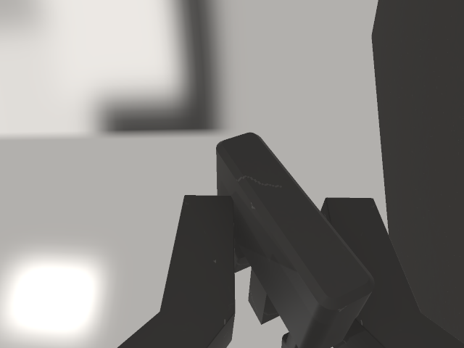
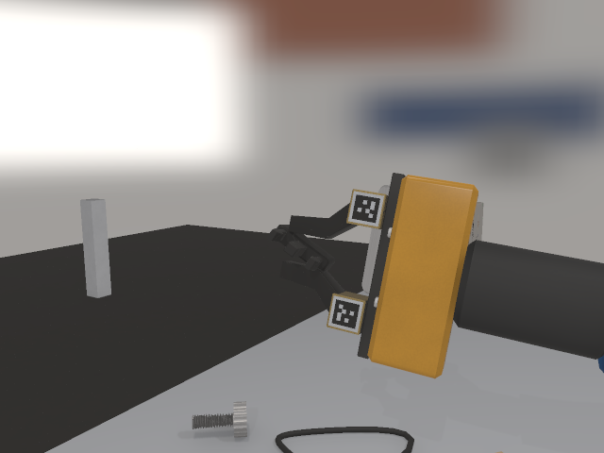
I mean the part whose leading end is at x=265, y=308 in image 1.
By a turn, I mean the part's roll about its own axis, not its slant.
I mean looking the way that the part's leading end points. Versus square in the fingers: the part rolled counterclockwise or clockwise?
Counterclockwise
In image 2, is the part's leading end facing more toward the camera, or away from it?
Toward
